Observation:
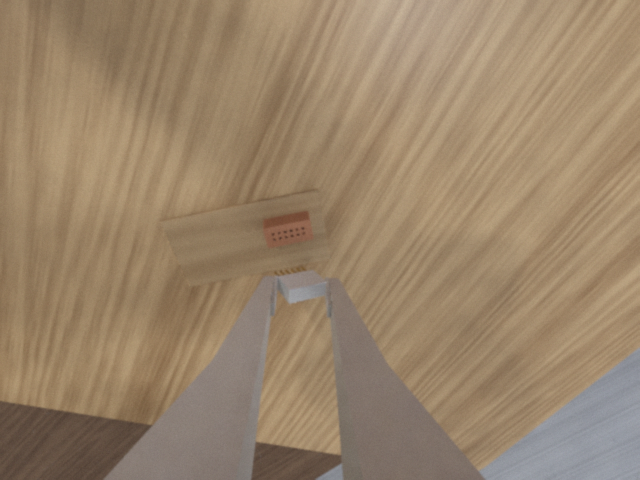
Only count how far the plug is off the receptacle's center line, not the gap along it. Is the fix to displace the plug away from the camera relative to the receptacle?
No
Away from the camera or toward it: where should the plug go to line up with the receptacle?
Toward it
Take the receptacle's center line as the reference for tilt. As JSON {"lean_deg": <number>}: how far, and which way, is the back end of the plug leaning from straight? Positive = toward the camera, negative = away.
{"lean_deg": 9}
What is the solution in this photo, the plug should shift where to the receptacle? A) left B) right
B
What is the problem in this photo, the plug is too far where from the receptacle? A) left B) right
A
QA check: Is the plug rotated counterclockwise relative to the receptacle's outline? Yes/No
No
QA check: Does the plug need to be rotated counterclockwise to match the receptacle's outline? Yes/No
Yes
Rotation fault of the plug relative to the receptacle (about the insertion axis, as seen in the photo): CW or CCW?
CW
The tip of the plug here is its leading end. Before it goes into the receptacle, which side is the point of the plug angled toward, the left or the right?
It's angled toward the left.
